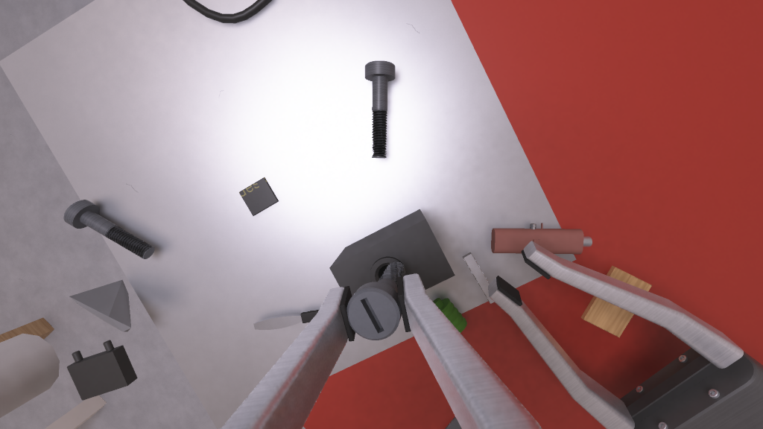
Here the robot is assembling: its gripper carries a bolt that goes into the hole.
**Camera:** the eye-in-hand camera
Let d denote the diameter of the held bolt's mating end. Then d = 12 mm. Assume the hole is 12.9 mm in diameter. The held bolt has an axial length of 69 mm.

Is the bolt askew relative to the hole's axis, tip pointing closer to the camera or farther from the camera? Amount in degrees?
1° closer

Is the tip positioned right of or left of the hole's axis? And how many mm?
4.8 mm right

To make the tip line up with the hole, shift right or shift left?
left

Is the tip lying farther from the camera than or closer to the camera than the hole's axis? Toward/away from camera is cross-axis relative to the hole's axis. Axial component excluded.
closer

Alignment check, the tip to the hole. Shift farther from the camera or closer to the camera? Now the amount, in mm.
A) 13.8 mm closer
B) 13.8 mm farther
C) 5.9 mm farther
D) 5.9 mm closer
C

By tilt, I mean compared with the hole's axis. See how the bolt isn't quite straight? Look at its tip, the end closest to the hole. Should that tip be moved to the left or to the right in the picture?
Left

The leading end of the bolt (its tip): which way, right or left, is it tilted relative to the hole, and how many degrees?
Right, 8°

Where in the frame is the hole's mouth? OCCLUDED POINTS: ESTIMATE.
(388, 275)

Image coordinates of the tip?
(396, 270)

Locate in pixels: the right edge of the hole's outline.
(398, 276)

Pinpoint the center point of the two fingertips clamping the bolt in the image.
(377, 298)

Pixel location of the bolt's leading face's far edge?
(395, 279)

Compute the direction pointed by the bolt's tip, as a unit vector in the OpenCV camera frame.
[0.19, -0.11, 0.98]

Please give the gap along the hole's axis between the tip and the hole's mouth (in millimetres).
8.2

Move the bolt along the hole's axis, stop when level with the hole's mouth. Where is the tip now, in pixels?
(396, 267)

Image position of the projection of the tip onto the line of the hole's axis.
(387, 279)

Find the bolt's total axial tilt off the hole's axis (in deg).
8
